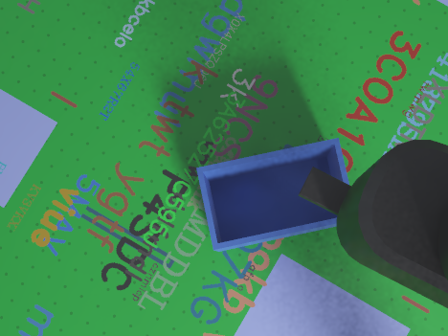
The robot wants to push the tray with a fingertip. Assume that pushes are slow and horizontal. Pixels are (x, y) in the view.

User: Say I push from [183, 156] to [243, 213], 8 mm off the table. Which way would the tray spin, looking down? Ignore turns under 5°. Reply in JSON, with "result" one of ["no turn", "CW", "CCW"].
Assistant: {"result": "CCW"}
